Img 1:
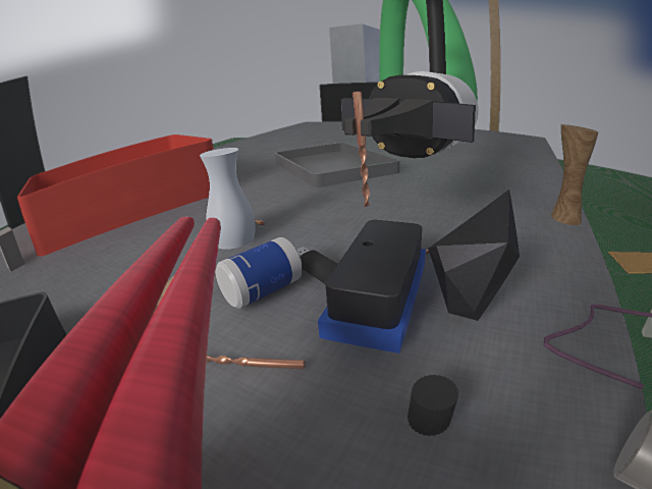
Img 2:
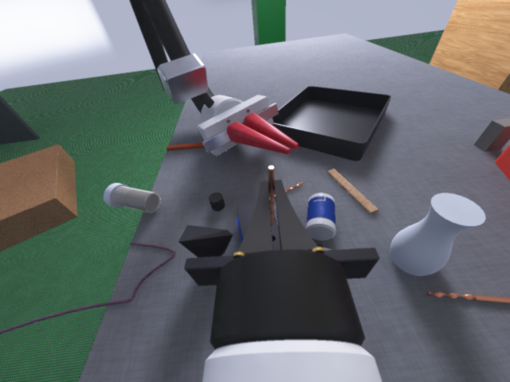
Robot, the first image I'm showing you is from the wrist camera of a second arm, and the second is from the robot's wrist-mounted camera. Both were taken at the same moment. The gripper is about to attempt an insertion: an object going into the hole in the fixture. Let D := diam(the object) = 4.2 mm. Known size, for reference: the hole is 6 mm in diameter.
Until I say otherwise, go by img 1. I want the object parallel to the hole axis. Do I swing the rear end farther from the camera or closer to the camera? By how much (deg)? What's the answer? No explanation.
Farther, 1 degree
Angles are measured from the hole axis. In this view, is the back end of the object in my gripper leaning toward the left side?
Yes
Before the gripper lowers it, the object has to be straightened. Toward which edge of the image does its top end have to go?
Right
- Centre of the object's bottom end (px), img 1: (366, 205)
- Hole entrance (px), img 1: (368, 243)
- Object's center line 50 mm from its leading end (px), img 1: (359, 111)
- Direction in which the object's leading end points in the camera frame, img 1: [0.11, 0.88, 0.46]
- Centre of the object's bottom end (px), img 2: (271, 224)
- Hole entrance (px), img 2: (272, 238)
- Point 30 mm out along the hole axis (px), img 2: (270, 218)
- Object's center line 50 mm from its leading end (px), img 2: (271, 179)
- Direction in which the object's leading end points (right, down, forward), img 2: [0.06, 0.73, 0.68]
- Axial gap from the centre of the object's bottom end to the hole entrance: 22.2 mm
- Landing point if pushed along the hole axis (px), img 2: (272, 238)
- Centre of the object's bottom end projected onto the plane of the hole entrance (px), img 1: (367, 243)
